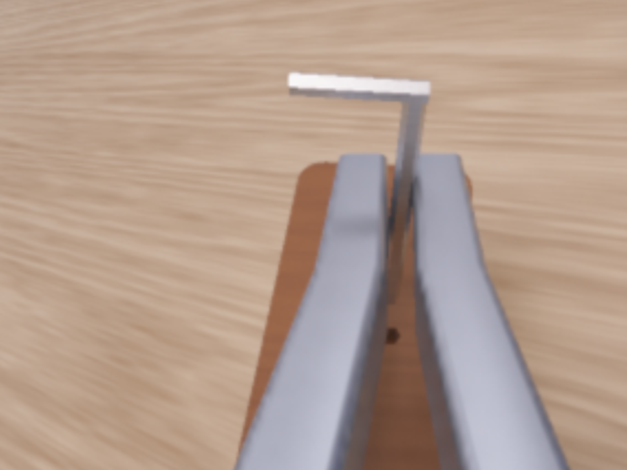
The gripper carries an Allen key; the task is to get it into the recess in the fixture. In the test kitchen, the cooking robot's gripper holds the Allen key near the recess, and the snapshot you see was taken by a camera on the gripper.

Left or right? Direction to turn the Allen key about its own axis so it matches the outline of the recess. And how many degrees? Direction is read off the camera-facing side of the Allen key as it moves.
Unclear from this view: probably between 26° left and 5° right. I'd look again from closer, or from another side.
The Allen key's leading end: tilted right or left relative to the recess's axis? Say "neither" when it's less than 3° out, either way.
Left
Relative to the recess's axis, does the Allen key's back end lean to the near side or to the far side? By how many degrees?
1° to the near side
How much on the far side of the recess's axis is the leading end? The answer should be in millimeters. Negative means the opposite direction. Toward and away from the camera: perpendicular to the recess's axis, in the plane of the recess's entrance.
+2.3
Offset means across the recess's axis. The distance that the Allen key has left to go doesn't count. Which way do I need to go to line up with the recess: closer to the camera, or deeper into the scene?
Closer to the camera.
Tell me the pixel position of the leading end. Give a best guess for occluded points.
x=389, y=297
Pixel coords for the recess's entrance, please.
x=390, y=335
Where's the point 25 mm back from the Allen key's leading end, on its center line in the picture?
x=400, y=211
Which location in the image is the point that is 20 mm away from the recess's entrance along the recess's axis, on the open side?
x=388, y=272
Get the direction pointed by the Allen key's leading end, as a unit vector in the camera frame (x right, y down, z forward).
[-0.08, 0.76, 0.64]
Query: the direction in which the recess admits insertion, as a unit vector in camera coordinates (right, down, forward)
[0.02, 0.77, 0.63]
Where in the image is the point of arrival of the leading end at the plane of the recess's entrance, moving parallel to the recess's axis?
x=390, y=324
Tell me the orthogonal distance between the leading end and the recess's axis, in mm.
2.3
